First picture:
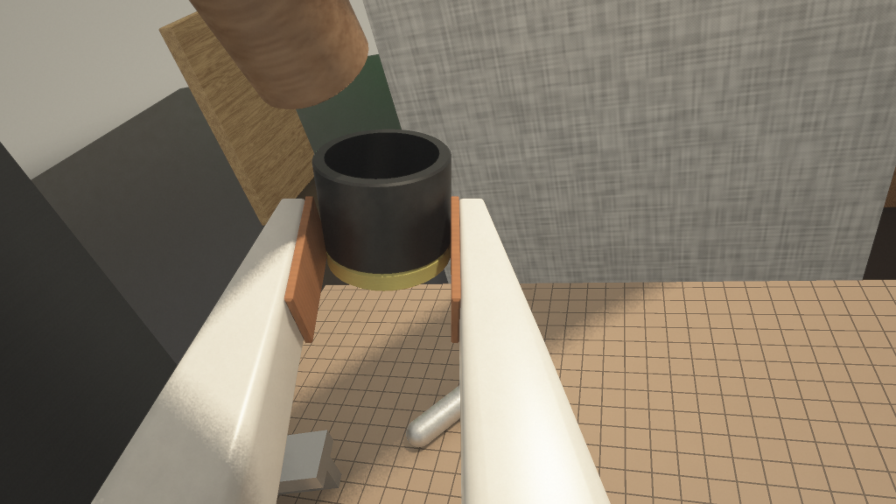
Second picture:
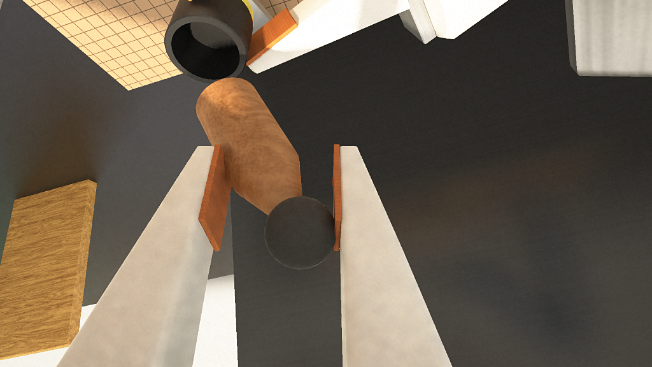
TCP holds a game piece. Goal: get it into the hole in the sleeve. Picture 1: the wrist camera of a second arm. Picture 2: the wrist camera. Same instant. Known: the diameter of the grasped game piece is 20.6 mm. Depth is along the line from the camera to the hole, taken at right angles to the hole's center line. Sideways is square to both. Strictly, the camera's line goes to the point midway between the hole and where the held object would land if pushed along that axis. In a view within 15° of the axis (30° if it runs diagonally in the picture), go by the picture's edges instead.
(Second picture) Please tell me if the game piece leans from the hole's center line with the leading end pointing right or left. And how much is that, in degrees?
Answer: left, 26 degrees
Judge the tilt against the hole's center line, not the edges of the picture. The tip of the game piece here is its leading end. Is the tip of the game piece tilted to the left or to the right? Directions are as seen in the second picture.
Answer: The tip is tilted to the left.
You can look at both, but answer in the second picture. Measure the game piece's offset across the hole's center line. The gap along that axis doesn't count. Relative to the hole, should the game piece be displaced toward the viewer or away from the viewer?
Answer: Toward the viewer
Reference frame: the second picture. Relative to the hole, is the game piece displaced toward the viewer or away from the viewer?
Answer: Away from the viewer
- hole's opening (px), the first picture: (382, 153)
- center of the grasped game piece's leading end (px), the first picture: (313, 67)
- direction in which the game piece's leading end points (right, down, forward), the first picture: [0.26, 0.50, 0.83]
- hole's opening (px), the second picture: (206, 52)
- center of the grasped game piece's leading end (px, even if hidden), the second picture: (227, 103)
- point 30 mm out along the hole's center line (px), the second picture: (187, 115)
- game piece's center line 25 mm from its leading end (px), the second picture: (257, 156)
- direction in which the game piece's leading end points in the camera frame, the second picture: [-0.48, -0.72, 0.50]
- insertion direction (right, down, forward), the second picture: [0.00, -0.81, 0.59]
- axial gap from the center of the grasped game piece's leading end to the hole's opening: 17.5 mm
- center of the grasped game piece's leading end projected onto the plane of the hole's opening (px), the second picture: (234, 69)
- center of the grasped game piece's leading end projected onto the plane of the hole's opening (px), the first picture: (326, 161)
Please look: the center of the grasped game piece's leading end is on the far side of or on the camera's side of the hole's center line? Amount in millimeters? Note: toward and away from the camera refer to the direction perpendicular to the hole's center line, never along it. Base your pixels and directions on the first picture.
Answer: camera's side, 1.8 mm
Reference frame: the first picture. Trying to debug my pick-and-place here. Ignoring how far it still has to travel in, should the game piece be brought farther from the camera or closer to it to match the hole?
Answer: Farther
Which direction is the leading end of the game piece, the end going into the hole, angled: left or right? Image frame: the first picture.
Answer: right
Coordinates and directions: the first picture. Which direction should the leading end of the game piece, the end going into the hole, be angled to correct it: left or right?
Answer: left
